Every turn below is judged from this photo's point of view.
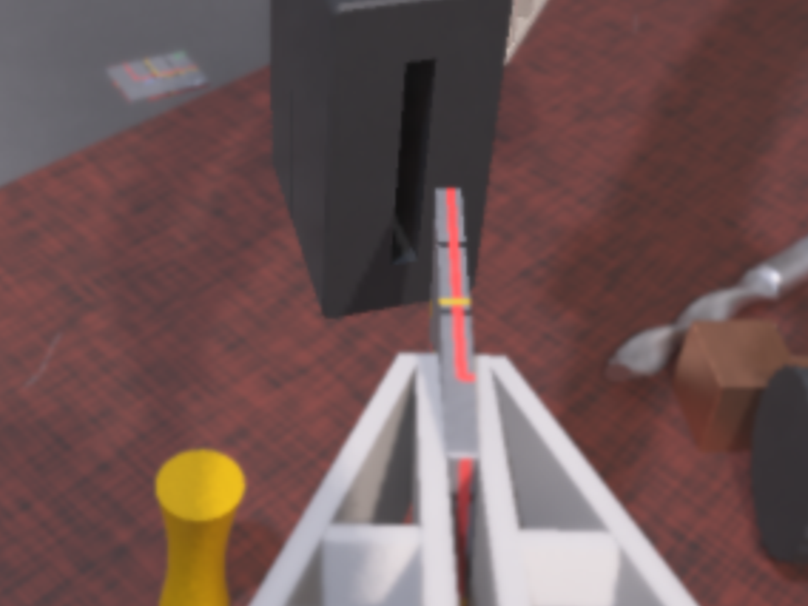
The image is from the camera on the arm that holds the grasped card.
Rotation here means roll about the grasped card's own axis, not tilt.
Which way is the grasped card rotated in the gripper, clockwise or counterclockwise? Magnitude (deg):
0.0 deg
